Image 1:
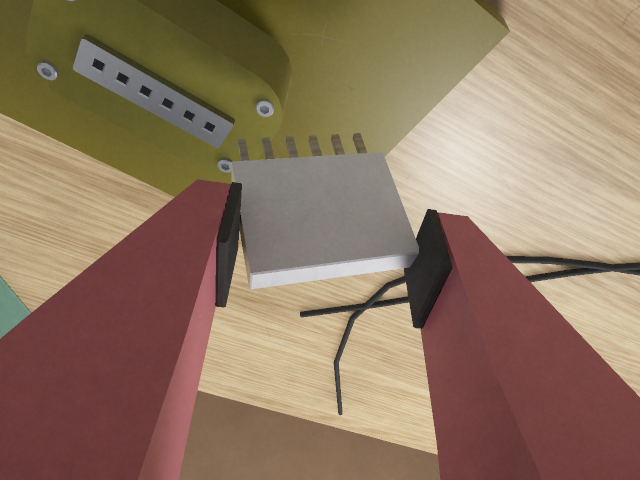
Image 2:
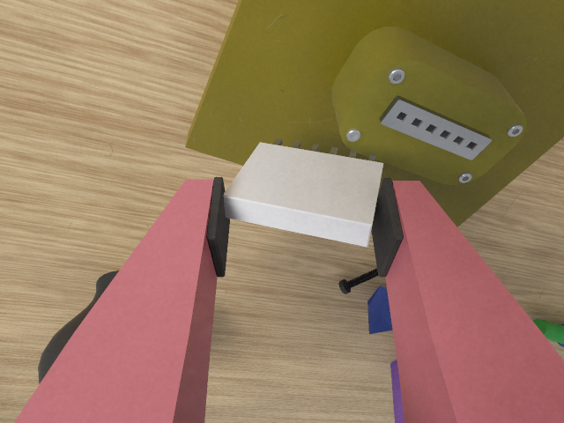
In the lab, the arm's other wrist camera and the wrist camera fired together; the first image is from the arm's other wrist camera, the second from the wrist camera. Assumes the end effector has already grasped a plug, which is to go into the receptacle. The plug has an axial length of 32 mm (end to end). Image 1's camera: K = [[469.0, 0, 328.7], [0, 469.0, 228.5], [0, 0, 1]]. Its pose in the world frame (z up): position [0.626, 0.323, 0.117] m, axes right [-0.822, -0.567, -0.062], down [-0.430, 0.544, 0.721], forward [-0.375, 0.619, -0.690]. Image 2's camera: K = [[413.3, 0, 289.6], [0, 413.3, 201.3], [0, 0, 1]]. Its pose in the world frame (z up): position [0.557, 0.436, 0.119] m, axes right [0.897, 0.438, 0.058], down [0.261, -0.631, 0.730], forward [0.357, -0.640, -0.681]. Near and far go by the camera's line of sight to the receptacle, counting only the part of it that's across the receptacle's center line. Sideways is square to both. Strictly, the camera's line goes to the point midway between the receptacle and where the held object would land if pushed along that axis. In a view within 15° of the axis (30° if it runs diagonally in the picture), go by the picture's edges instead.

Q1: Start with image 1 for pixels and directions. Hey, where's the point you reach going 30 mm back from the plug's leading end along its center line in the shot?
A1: (334, 259)
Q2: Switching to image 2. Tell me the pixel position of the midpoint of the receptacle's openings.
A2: (438, 132)
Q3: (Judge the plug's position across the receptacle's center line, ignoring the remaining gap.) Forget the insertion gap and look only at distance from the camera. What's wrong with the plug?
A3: Too close to the camera.
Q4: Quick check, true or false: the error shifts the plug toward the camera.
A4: True
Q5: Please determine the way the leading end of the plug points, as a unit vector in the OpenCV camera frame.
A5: [0.27, -0.57, 0.78]
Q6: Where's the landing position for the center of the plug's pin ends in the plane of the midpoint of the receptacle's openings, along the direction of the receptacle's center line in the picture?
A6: (322, 135)
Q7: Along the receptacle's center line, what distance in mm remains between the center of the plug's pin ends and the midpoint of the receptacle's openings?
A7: 5.6 mm
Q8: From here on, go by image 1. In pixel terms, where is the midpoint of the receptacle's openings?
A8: (156, 98)
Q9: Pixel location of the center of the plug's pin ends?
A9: (300, 138)
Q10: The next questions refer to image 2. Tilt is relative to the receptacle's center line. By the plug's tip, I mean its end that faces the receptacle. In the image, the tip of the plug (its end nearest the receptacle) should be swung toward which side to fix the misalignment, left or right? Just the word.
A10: left
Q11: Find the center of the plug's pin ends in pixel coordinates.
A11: (325, 148)
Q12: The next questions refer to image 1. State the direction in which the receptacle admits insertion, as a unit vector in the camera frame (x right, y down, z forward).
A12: [0.06, -0.72, 0.69]
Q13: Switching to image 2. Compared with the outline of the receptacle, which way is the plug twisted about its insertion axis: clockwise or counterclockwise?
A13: It's twisted counterclockwise.
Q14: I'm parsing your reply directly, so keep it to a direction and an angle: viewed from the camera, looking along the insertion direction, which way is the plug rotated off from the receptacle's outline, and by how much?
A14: counterclockwise 25.1°
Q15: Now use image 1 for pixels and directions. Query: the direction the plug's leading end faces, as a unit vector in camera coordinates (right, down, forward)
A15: [-0.23, -0.84, 0.49]
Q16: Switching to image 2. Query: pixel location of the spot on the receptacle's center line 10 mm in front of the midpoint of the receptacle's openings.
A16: (449, 155)
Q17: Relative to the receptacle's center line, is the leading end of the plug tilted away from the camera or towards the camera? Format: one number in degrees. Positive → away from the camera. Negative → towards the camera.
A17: 17.4
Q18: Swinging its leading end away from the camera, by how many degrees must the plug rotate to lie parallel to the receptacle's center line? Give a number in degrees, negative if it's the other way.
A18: -17.4
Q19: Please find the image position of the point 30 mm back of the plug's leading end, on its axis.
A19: (296, 214)
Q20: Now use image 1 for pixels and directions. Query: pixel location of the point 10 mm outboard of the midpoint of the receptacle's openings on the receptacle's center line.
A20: (140, 124)
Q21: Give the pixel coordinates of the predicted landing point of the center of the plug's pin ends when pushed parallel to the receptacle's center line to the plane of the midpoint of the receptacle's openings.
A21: (303, 123)
